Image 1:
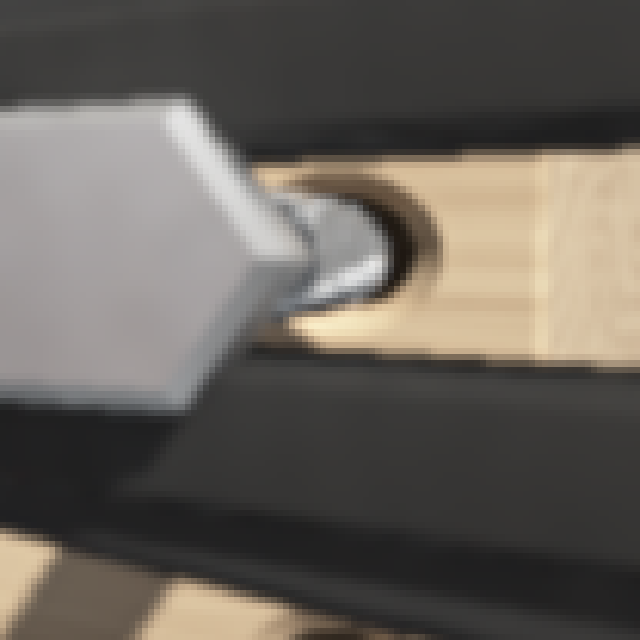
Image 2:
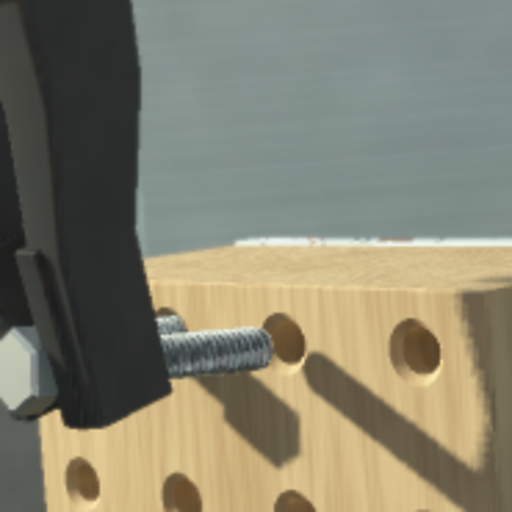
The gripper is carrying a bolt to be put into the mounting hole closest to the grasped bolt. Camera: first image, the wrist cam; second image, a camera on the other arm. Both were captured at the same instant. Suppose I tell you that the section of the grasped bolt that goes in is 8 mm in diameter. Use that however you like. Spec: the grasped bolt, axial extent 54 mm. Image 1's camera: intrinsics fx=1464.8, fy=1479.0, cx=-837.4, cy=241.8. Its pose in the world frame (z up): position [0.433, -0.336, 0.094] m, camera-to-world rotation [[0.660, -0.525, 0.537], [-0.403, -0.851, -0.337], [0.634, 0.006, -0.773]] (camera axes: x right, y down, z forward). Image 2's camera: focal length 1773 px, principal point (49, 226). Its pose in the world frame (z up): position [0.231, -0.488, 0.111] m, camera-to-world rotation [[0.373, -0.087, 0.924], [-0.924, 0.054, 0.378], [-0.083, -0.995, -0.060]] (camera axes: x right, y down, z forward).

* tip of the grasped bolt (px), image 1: (312, 256)
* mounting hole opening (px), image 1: (335, 253)
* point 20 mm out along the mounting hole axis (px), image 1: (249, 267)
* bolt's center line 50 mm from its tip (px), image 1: (101, 255)
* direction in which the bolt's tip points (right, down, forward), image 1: [0.73, 0.01, 0.69]
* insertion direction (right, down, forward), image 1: [0.77, -0.04, 0.63]
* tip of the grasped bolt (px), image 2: (259, 348)
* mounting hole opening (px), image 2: (282, 343)
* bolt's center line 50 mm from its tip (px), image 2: (31, 370)
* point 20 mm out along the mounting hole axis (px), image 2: (202, 360)
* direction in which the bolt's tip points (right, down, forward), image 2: [0.81, -0.03, 0.58]
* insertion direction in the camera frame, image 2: [0.78, -0.10, 0.62]
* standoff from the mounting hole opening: 6 mm
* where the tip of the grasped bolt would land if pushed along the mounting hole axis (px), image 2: (282, 343)
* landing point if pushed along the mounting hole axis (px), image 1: (336, 252)
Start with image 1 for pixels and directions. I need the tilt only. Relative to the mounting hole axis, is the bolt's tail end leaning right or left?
right
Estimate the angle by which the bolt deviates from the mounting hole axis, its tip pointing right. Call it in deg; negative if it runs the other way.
-4
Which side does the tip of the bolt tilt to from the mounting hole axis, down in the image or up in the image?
down
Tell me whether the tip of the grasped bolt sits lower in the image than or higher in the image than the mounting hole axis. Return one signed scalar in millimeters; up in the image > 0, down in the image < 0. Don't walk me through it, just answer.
0
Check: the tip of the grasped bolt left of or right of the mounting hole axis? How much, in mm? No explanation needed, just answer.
0 mm
